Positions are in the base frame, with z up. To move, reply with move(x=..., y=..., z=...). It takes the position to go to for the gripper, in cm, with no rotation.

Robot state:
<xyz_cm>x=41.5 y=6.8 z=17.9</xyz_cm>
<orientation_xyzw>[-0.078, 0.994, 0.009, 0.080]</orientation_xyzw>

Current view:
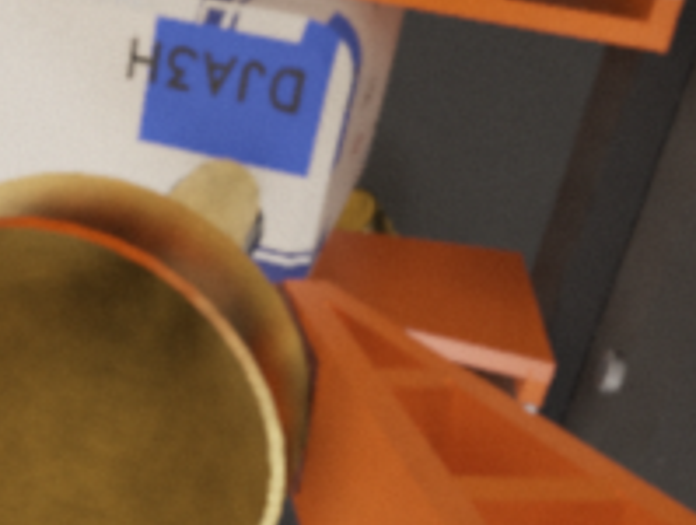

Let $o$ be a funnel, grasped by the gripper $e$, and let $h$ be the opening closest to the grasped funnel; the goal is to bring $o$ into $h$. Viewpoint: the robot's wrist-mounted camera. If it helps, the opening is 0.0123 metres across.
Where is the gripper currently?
x=41.5 y=6.8 z=17.9
